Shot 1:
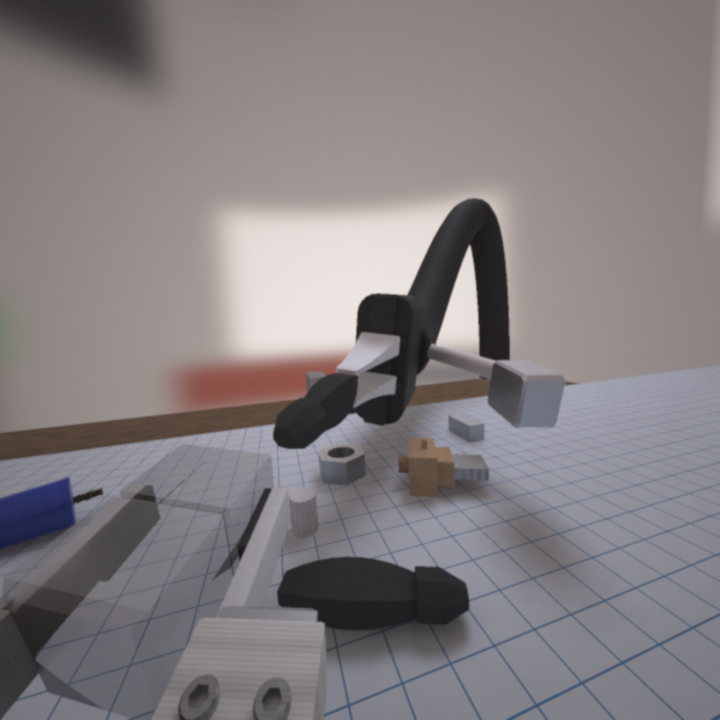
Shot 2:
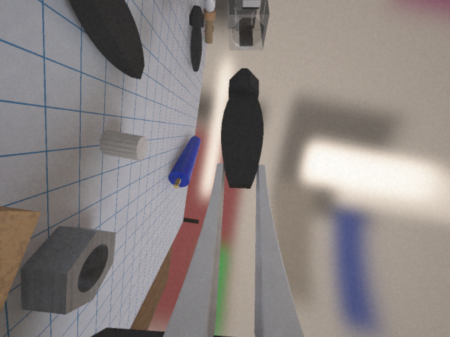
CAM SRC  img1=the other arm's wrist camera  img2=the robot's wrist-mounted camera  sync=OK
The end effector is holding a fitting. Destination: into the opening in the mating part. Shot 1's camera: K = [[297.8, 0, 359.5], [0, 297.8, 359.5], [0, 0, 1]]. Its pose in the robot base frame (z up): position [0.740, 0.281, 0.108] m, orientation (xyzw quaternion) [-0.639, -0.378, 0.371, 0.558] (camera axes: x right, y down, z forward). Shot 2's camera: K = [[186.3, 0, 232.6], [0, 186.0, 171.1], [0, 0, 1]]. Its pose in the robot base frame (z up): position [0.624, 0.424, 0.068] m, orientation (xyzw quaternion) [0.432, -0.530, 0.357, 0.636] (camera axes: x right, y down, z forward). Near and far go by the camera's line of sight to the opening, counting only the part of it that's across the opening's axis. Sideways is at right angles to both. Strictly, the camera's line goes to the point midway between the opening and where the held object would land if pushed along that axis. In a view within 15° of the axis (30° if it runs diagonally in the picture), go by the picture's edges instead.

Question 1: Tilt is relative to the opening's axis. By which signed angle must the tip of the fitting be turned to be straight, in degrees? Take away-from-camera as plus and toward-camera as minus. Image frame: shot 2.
-9°
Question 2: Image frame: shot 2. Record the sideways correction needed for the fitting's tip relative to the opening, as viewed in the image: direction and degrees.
Left, 4°
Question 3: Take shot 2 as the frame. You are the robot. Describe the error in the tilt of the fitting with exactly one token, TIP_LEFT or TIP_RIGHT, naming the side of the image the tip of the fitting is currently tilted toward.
TIP_RIGHT
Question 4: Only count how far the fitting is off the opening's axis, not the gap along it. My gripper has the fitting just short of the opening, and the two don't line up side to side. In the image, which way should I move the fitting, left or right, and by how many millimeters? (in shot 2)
Right, 3.6 mm
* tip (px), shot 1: (282,437)
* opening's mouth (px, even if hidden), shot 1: (231,489)
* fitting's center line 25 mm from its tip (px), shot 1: (316,412)
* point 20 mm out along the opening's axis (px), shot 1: (269,444)
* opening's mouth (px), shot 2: (247,34)
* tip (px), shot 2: (244,73)
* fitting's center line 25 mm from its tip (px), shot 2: (243,106)
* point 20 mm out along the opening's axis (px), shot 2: (249,59)
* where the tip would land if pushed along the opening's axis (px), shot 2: (241,34)
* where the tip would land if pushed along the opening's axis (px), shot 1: (232,501)
